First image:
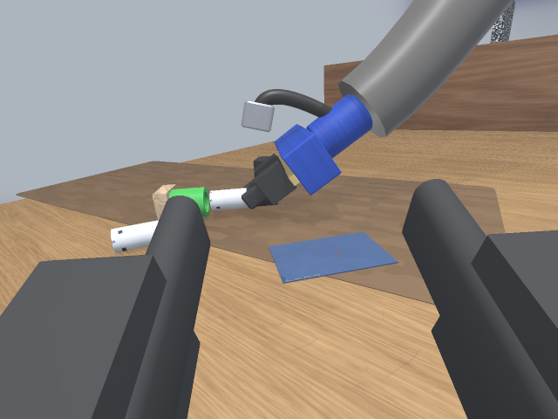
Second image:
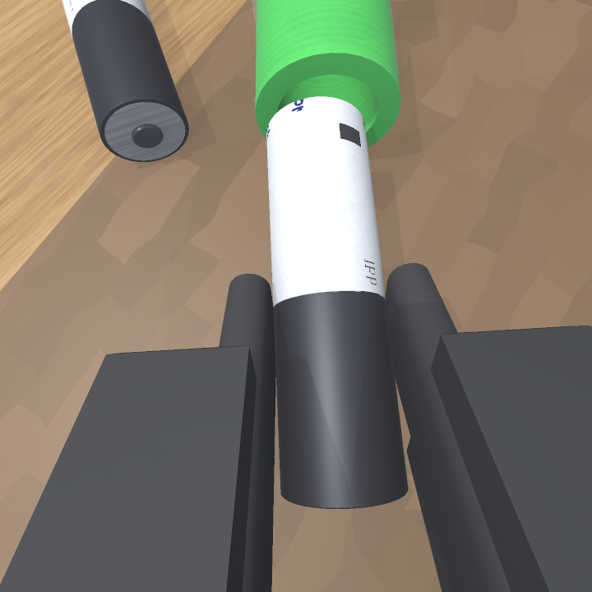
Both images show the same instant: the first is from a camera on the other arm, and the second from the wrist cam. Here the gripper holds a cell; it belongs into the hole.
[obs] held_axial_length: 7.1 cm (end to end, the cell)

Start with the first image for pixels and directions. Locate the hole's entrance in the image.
[206, 201]
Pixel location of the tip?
[211, 200]
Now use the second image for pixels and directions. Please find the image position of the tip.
[315, 132]
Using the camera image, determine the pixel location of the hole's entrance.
[327, 116]
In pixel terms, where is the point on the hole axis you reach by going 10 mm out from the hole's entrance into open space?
[328, 155]
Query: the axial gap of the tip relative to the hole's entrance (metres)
0.0056
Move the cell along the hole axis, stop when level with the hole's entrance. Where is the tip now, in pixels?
[314, 110]
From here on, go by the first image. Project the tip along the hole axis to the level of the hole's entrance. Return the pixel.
[205, 201]
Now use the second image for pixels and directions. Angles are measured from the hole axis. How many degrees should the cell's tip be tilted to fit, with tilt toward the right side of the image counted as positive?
2°
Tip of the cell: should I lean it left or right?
Right.
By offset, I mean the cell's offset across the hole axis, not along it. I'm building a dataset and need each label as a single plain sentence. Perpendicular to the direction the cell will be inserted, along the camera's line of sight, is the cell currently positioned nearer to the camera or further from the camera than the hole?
It is positioned nearer to the camera.
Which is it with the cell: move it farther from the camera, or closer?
Move it farther from the camera, 1.9 mm.
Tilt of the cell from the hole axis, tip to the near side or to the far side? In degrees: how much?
0°
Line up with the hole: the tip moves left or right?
right
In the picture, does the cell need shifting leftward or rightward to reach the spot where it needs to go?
It needs shifting rightward.
